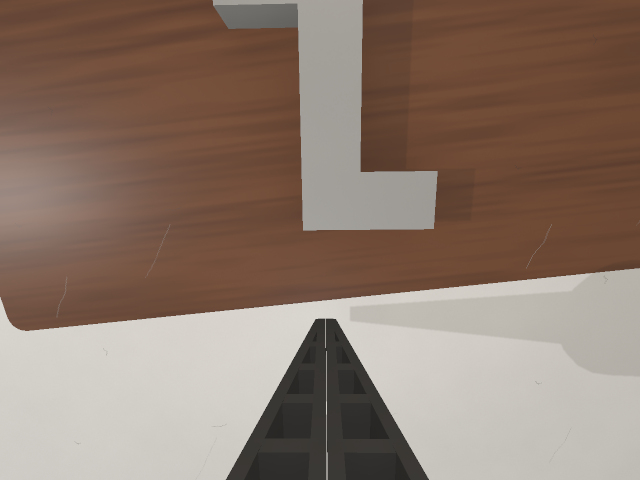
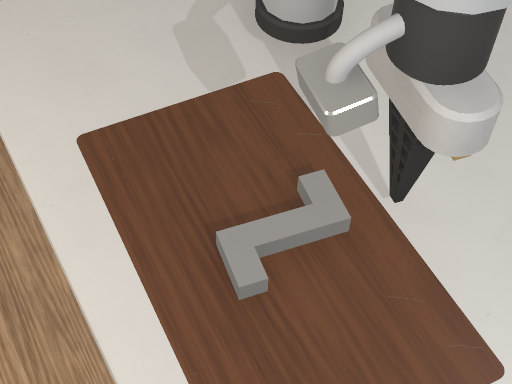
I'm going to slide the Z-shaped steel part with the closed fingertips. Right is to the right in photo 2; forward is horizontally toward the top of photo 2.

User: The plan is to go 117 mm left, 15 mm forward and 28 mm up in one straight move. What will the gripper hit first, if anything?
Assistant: Nothing
